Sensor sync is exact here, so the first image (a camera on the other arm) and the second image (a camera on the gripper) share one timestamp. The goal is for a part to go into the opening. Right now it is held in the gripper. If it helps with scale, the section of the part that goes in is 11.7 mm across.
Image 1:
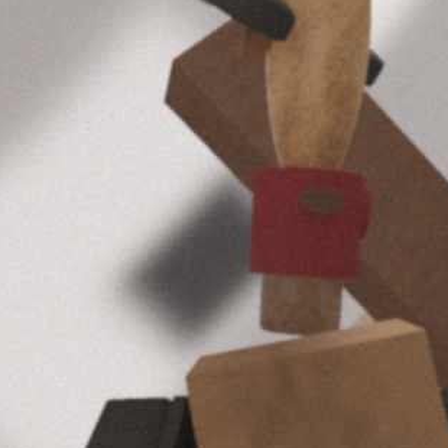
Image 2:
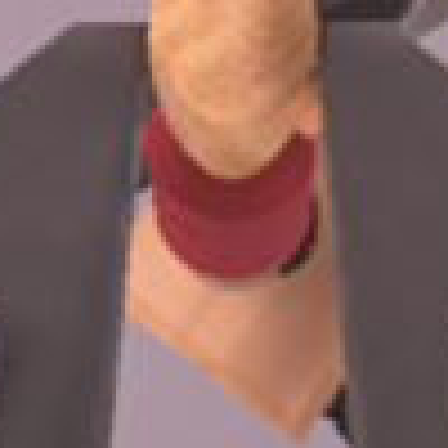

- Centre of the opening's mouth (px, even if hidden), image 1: [299, 349]
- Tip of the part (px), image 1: [298, 330]
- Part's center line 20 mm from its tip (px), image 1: [308, 187]
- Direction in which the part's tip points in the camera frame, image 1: [-0.06, 0.99, 0.16]
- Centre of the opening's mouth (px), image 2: [262, 219]
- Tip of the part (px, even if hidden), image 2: [232, 237]
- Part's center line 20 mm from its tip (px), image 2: [232, 148]
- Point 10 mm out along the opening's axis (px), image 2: [263, 214]
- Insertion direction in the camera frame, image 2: [0.00, 0.27, 0.96]
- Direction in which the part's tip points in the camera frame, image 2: [0.00, 0.60, 0.80]
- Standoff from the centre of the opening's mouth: 0.0030 m
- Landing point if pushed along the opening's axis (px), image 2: [232, 238]
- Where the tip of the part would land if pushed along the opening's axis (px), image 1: [303, 351]
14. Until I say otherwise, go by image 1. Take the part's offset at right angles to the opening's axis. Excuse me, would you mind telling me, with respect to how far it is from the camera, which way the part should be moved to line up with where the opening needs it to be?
Nearer the camera
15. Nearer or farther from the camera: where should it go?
nearer
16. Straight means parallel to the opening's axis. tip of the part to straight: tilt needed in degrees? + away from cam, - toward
-14.3°
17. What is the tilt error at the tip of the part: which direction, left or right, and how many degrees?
Left, 15.8°
